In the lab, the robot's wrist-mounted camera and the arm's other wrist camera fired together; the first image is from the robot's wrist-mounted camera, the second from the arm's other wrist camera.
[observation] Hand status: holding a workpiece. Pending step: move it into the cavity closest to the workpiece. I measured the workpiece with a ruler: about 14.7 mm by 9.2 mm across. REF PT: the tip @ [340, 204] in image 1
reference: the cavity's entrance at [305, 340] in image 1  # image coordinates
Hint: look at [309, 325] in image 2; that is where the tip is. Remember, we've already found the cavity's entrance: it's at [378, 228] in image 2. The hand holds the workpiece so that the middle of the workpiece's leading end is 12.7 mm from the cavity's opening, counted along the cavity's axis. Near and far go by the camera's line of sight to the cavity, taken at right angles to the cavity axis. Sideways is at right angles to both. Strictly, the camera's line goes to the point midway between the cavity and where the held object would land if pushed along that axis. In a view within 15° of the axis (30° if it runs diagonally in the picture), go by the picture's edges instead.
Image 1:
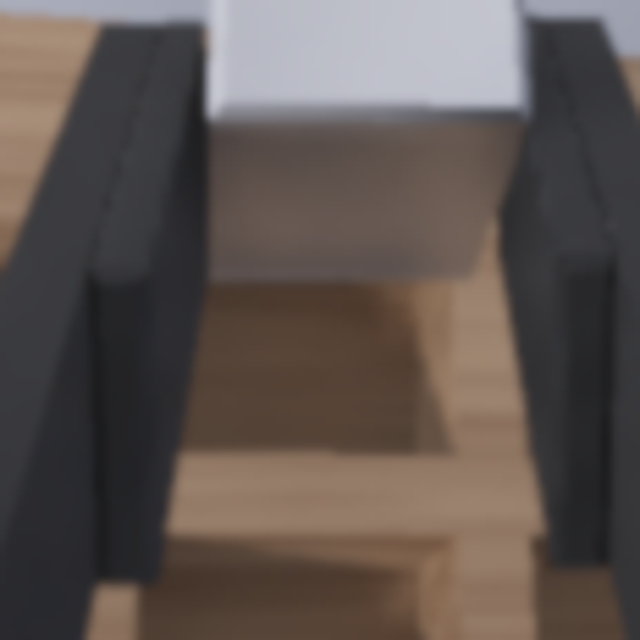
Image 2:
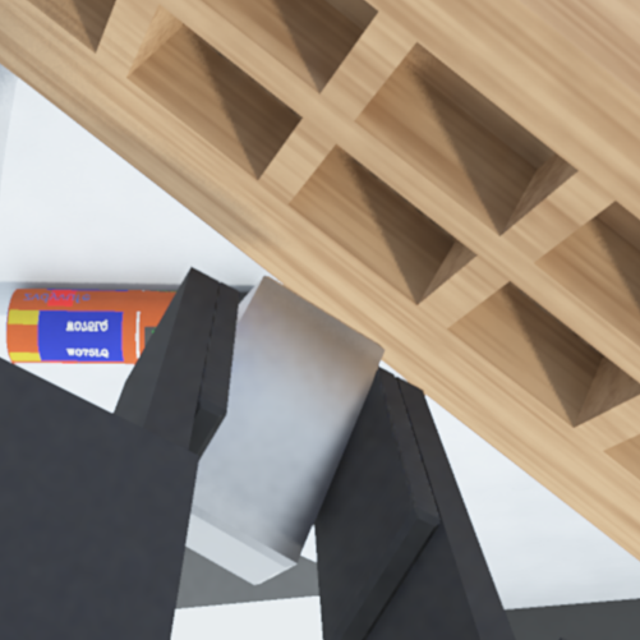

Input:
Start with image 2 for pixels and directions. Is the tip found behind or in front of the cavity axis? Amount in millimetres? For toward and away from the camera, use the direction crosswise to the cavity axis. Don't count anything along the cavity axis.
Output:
4.1 mm behind
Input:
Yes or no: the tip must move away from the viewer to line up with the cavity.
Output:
No
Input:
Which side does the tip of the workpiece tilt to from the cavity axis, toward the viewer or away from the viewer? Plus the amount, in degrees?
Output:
1 degree toward
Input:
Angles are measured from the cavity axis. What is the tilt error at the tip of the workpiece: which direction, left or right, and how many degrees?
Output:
Left, 7°
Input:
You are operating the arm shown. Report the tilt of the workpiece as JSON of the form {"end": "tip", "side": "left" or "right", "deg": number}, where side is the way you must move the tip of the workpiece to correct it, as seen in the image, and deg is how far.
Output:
{"end": "tip", "side": "right", "deg": 7}
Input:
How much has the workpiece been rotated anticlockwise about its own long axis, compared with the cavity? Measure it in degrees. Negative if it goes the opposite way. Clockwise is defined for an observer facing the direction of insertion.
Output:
0
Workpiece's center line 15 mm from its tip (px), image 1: [357, 103]
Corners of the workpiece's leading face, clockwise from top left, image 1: [225, 136], [455, 138], [459, 274], [220, 274]
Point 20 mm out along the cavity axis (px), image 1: [369, 233]
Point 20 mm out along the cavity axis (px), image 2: [289, 361]
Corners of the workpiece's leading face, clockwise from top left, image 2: [269, 276], [380, 344], [347, 371], [242, 307]
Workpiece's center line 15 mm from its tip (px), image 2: [251, 446]
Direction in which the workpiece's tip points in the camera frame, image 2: [0.35, -0.70, 0.63]
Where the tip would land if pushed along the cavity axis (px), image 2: [363, 246]
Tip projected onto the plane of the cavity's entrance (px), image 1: [303, 273]
